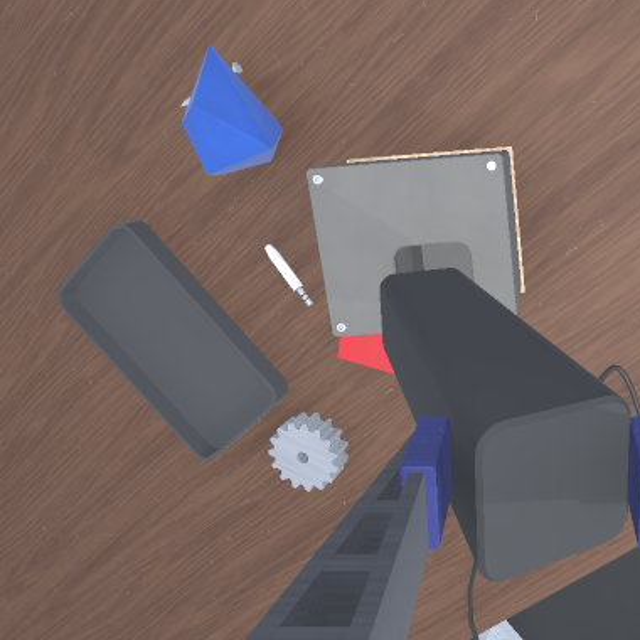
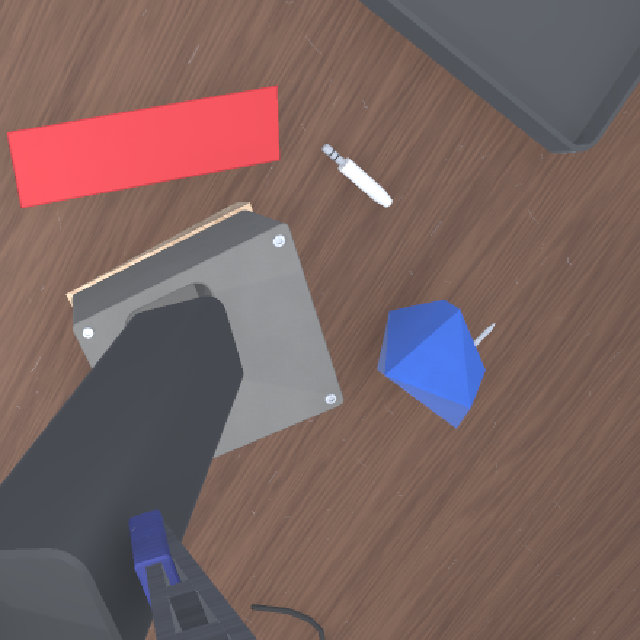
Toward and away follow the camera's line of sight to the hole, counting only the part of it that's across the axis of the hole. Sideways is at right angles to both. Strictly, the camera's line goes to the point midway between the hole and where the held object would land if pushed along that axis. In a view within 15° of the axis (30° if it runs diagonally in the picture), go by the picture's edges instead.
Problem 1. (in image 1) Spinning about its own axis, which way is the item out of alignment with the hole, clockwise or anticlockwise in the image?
It's out clockwise.

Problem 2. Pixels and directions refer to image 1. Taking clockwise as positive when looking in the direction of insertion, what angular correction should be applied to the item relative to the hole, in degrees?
-5°

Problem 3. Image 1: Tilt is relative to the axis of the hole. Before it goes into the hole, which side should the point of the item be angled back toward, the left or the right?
It should be angled back toward the right.

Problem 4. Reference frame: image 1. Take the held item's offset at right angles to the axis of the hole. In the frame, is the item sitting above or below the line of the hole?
Below

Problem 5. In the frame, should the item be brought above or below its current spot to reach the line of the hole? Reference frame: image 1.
Above
